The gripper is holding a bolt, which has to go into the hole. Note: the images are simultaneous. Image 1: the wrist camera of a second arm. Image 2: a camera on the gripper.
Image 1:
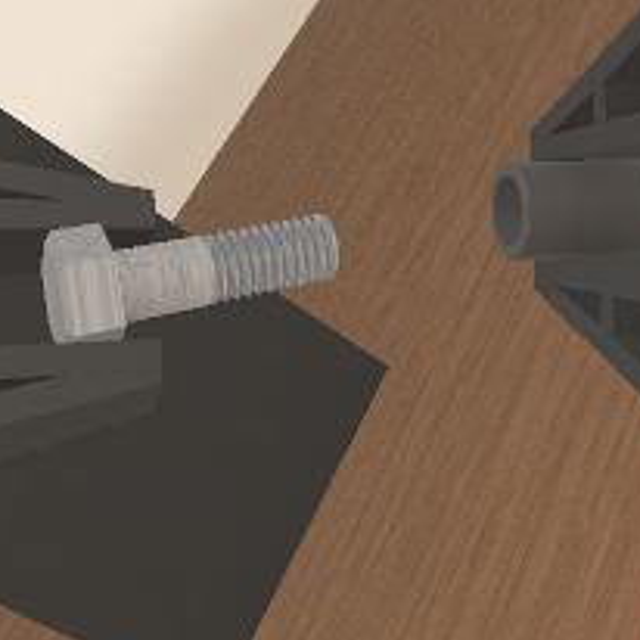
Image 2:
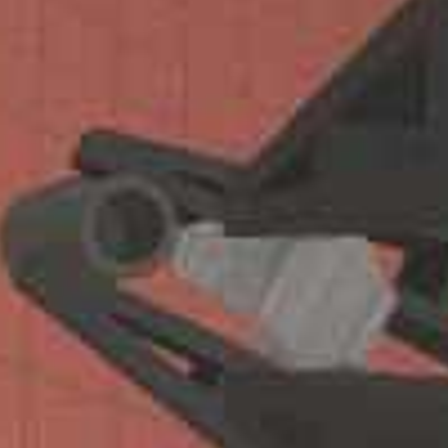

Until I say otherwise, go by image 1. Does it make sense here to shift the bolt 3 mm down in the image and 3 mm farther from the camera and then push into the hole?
Not yet. That move goes the wrong way. Swing the bolt's tail end 8° up in the image and 8° farther from the camera, pivoting on its tip. Shift the bolt 3 mm up in the image and 3 mm farther from the camera. Then push it straight in.
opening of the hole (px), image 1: [507, 211]
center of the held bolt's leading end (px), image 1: [326, 245]
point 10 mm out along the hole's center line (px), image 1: [434, 213]
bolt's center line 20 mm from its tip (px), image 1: [154, 279]
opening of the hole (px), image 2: [128, 226]
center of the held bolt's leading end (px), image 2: [205, 255]
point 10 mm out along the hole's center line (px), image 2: [154, 223]
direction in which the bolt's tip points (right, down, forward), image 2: [-0.40, -0.09, 0.91]
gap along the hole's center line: 25 mm
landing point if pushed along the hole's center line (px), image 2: [137, 261]
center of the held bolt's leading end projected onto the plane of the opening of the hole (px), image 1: [516, 237]
